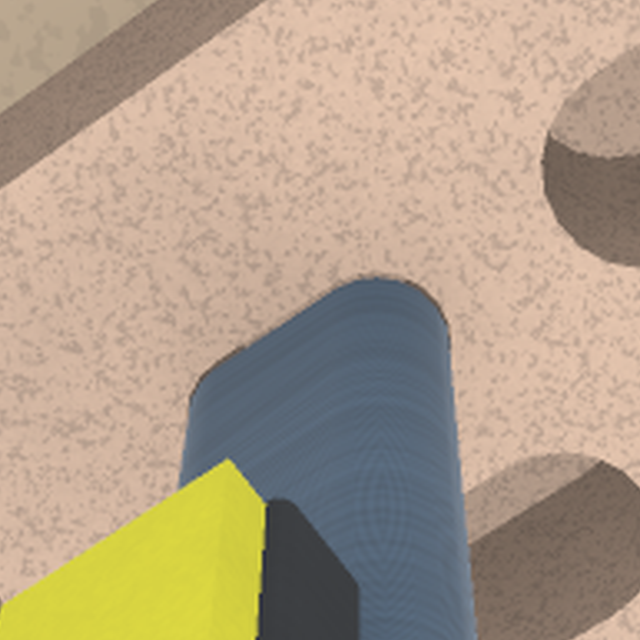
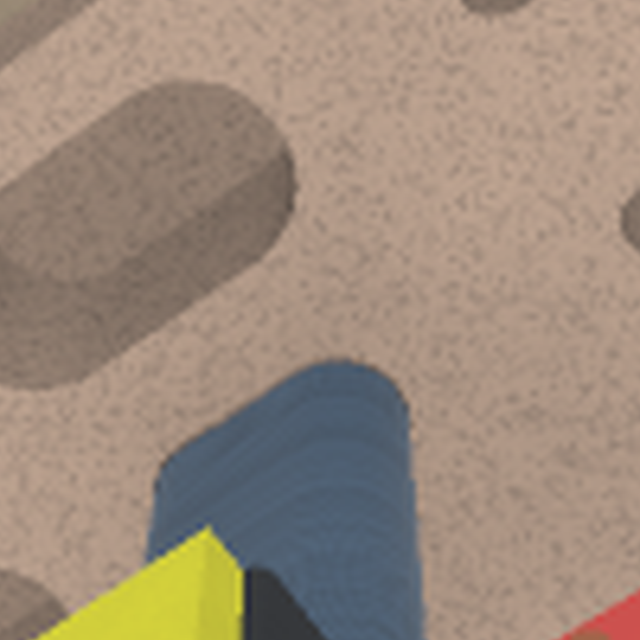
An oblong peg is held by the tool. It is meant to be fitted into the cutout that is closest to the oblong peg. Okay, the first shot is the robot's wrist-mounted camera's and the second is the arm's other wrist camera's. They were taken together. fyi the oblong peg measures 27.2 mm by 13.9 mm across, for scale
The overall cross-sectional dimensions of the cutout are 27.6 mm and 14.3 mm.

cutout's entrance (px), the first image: [317, 380]
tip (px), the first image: [317, 385]
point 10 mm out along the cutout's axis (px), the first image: [316, 424]
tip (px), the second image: [281, 465]
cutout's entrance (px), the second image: [281, 461]
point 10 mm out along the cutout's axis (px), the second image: [279, 504]
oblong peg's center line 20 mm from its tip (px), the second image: [276, 556]
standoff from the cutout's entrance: 1 mm
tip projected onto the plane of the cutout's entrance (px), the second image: [281, 461]
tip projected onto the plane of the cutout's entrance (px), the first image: [317, 380]
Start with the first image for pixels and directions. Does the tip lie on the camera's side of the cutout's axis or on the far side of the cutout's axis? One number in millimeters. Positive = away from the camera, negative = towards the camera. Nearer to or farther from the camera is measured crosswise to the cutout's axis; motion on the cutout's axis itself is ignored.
0
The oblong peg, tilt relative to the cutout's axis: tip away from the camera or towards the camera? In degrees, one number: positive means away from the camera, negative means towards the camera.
0.0
